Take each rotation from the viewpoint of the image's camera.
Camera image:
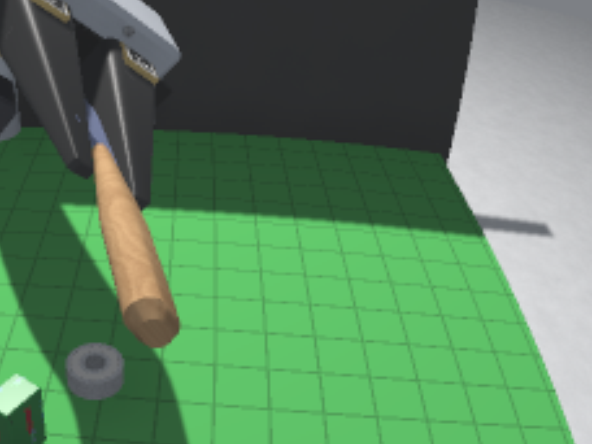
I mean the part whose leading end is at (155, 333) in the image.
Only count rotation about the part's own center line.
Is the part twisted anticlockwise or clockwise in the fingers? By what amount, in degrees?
16° clockwise
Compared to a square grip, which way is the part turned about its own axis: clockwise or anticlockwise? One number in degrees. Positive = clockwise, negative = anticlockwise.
16
